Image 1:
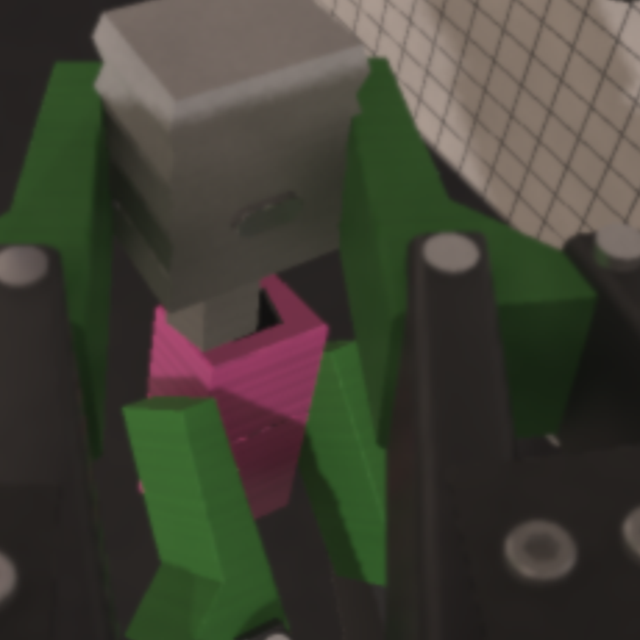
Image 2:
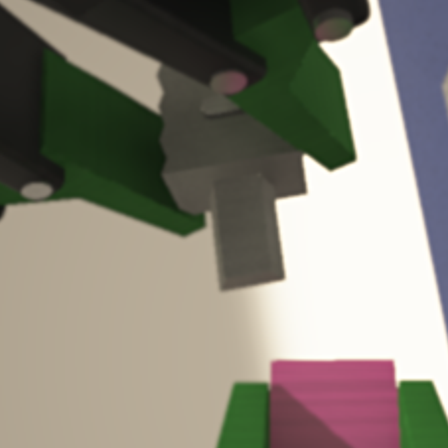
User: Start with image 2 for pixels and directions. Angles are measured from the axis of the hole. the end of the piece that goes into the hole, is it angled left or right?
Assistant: right
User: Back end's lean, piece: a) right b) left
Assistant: b
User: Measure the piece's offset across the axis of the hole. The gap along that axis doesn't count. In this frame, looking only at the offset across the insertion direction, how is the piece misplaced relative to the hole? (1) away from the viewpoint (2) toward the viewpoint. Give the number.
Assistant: 2
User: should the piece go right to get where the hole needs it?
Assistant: yes
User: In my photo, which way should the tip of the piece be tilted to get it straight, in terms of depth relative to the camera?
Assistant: Toward the camera
